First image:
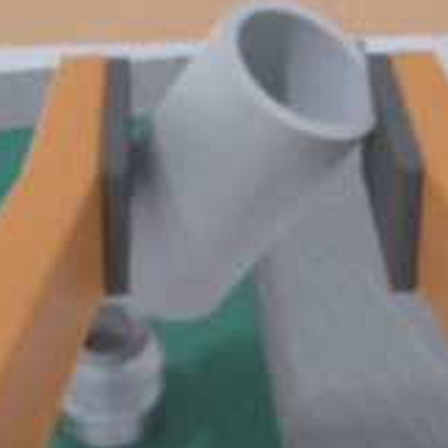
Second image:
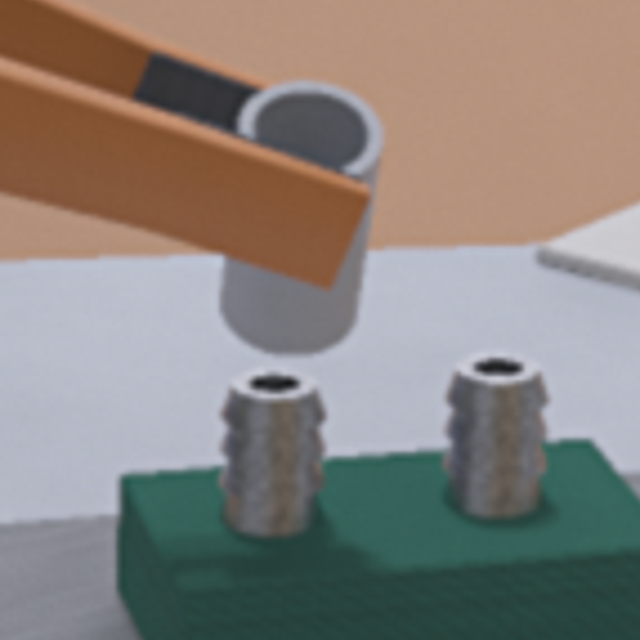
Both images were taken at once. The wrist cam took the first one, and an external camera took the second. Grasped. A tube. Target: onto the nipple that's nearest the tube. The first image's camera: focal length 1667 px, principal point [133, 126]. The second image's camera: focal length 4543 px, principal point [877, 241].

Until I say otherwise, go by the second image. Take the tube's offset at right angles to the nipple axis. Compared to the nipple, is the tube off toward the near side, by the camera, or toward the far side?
Toward the near side, 5.3 mm.
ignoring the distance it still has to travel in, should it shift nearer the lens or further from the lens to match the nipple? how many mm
further from the lens, 5.3 mm
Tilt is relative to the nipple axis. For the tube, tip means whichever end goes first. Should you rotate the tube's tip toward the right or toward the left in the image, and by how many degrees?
Toward the right, 4°
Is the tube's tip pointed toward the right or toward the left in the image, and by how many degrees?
Toward the left, 4°
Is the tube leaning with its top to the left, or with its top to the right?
Top to the right
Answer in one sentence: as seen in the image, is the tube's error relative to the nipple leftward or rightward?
Its error is rightward.
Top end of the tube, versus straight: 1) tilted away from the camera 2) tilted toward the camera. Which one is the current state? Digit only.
2
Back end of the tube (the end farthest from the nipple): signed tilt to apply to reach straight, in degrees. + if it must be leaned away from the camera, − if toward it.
27°
